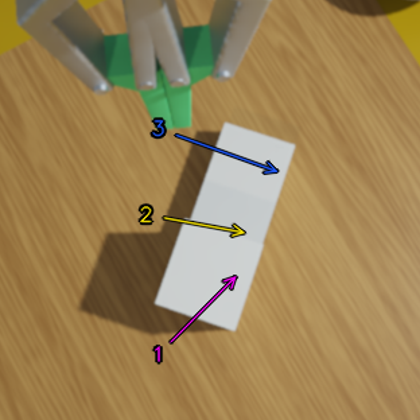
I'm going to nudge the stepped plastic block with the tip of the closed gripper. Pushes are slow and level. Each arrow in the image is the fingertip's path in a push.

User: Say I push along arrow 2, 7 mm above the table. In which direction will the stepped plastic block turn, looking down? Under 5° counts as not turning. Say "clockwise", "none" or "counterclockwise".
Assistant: clockwise
